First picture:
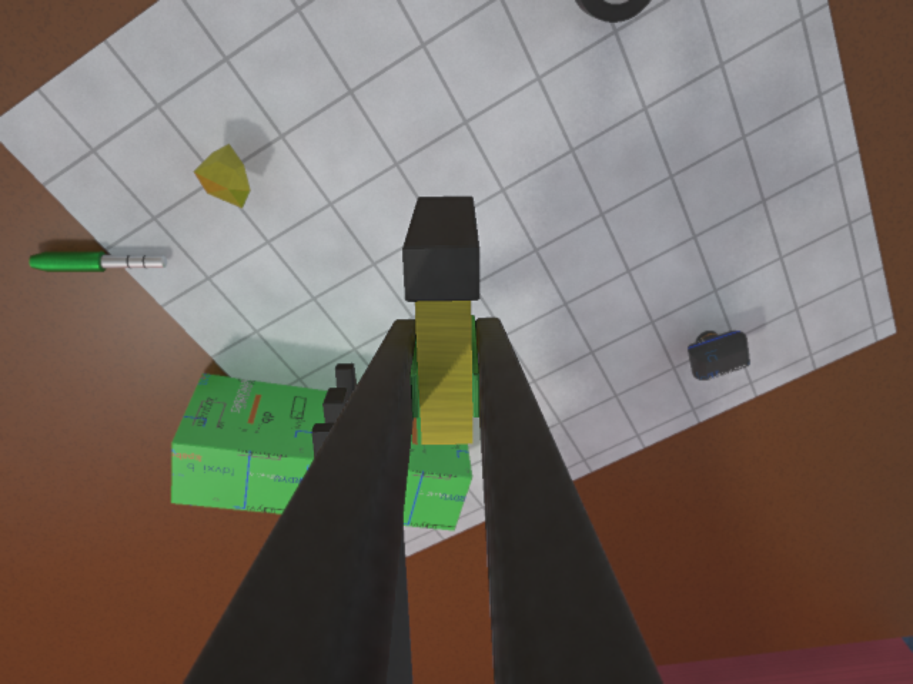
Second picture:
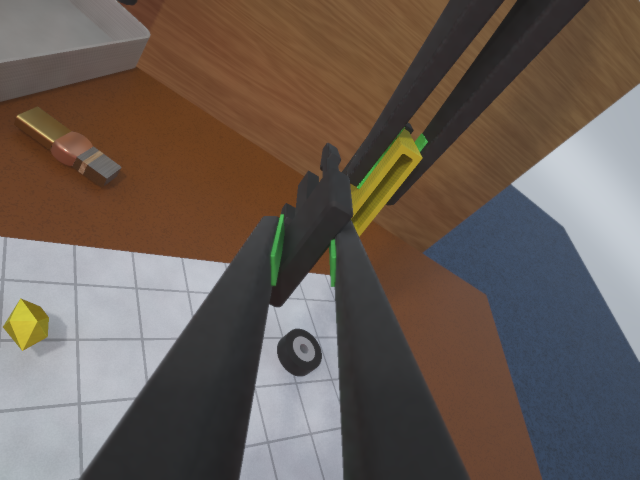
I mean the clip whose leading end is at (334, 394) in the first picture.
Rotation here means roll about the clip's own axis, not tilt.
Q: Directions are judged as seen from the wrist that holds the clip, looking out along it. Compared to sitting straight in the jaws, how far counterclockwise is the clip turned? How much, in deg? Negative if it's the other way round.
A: -31.5

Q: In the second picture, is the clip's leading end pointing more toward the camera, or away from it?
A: Away
